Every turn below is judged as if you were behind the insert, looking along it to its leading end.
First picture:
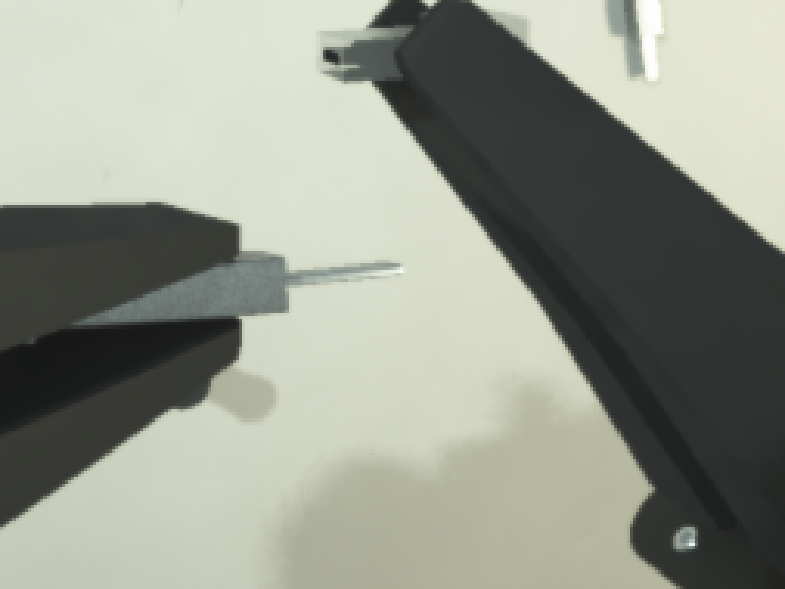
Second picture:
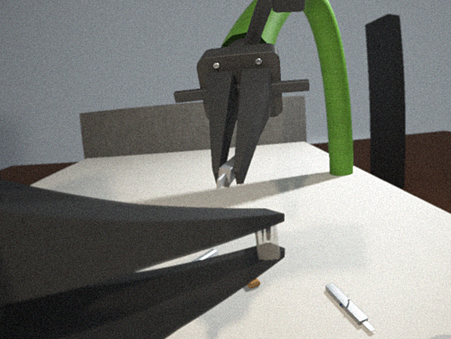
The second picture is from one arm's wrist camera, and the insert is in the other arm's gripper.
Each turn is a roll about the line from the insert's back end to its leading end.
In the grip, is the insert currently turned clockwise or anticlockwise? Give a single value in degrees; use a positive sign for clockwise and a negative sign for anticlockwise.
-14

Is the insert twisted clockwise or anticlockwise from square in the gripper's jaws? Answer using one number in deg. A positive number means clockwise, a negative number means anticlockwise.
-14
